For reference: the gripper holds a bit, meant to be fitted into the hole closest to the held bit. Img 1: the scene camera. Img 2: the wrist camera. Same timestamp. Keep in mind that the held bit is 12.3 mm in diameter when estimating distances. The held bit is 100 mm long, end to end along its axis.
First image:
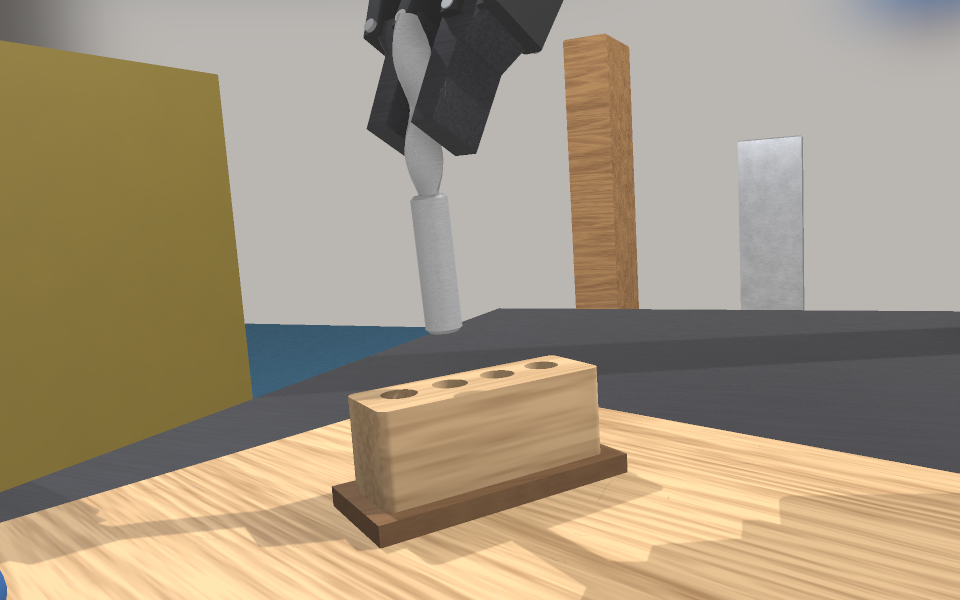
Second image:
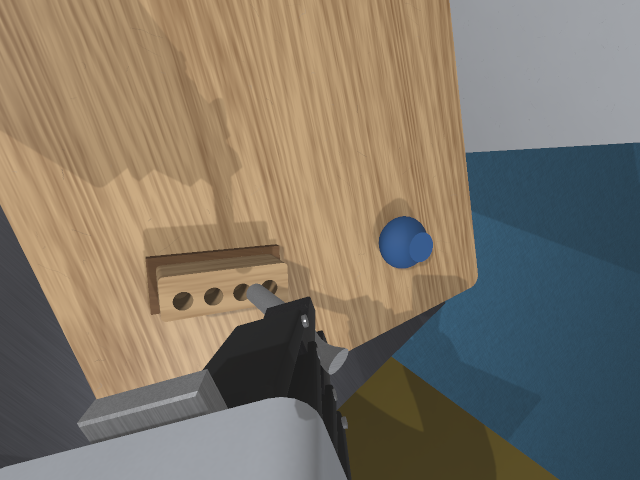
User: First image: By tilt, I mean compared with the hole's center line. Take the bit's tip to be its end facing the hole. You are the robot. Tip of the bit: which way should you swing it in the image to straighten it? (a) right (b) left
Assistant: b
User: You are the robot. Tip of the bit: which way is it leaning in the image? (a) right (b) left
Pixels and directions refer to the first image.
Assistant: a
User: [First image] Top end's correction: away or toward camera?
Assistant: away
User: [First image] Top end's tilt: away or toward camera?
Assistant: toward
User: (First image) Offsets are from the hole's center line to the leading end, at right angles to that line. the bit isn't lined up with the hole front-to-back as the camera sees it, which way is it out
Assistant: forward, toward the camera
